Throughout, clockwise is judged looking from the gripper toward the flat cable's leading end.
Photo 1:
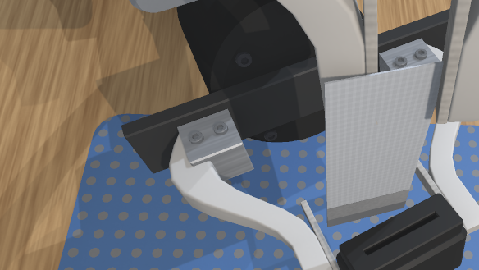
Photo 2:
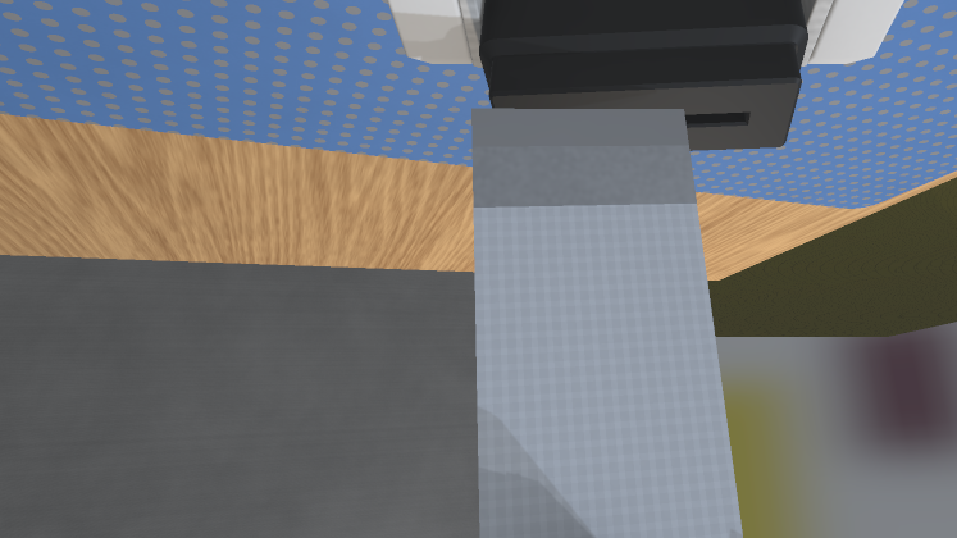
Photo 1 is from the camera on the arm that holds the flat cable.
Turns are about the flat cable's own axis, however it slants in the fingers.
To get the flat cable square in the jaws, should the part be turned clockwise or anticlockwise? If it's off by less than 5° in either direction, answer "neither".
clockwise
